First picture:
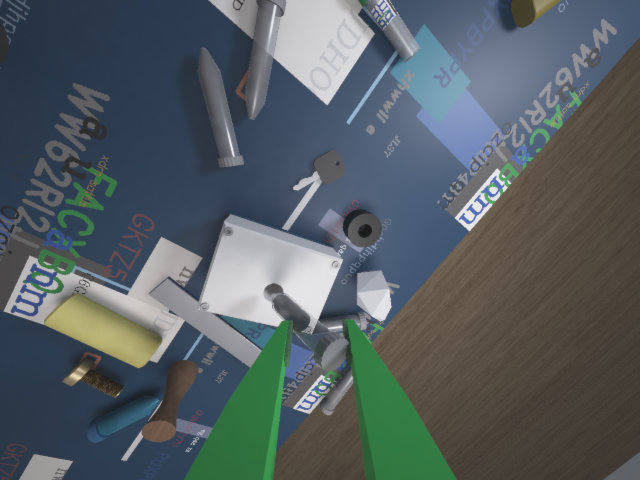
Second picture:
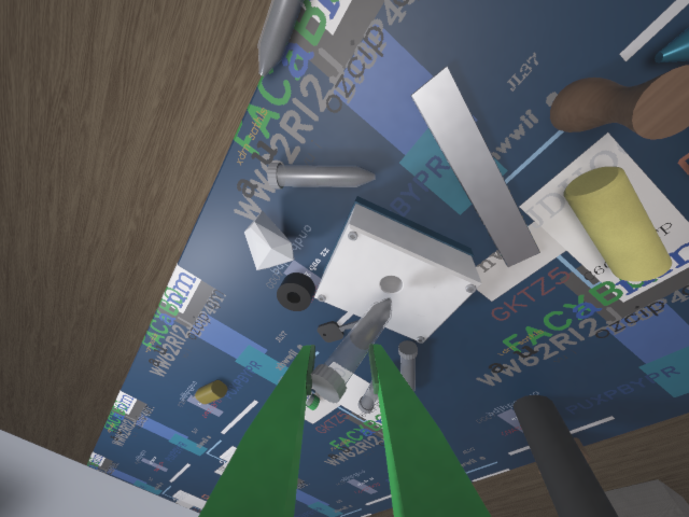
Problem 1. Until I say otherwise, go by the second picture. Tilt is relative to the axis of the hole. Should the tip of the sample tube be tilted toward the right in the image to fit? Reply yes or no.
no

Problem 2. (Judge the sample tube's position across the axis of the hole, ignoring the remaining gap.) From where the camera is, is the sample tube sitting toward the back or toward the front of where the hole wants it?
back

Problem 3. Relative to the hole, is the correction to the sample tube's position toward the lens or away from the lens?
Toward the lens

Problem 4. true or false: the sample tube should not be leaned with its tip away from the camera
true

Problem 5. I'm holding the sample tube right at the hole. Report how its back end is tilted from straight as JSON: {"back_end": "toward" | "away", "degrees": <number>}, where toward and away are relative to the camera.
{"back_end": "toward", "degrees": 3}

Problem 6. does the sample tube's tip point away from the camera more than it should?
yes
